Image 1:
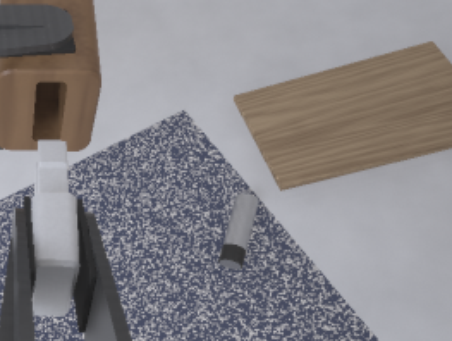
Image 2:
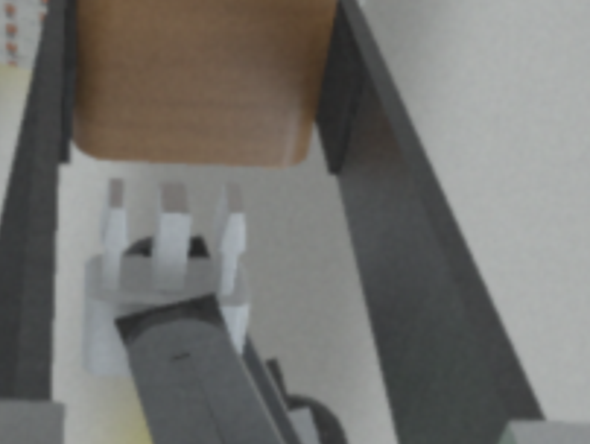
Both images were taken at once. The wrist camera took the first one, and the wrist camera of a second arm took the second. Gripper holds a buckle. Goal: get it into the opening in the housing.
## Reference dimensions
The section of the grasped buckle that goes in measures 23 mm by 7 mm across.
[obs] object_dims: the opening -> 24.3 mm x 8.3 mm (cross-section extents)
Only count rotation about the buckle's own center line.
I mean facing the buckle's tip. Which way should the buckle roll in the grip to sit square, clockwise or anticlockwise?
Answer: Anticlockwise
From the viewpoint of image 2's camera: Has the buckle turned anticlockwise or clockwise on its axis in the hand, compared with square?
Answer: Clockwise
